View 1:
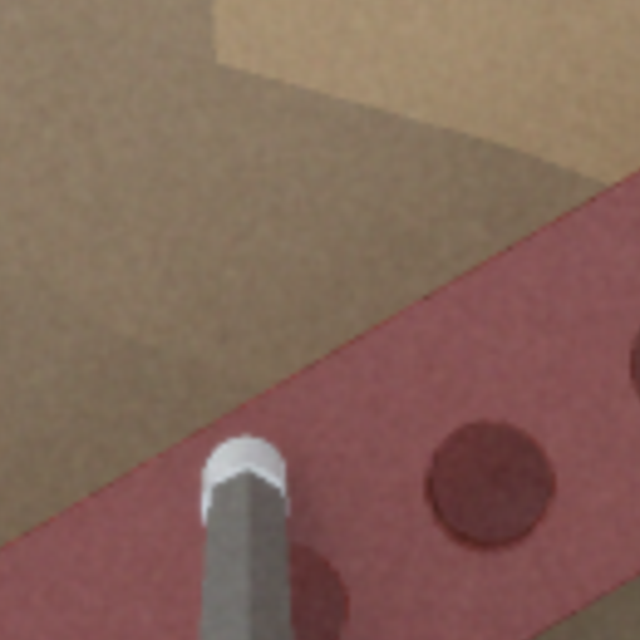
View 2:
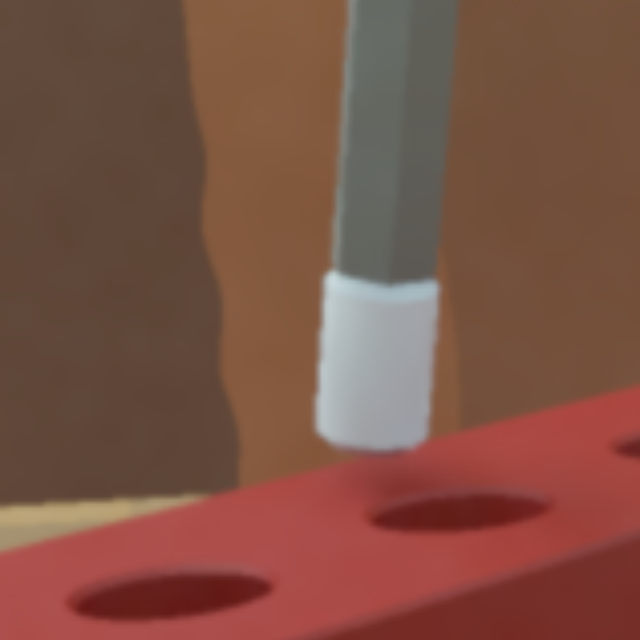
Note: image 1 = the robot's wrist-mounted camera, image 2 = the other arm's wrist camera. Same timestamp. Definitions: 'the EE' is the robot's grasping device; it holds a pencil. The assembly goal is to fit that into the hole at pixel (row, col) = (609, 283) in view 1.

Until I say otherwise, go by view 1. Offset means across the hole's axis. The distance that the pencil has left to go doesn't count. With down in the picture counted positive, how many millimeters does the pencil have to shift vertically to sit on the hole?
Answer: 13 mm
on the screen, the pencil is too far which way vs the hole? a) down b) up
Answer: b
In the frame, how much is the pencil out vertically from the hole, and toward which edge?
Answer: 13 mm, toward the top edge
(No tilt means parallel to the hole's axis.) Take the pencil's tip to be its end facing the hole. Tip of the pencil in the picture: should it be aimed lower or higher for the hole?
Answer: lower
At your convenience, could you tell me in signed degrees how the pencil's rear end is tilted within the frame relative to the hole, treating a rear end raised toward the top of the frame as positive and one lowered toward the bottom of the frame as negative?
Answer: -10.1°
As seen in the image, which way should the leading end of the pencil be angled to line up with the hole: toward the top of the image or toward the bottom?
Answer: bottom
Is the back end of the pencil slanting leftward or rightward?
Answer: It slants rightward.
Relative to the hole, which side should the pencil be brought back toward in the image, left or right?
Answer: Right
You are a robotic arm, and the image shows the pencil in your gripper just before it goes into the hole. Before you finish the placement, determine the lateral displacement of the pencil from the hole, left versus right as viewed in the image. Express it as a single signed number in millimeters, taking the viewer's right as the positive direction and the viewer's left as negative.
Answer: -3 mm
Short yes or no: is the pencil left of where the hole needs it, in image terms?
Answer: Yes
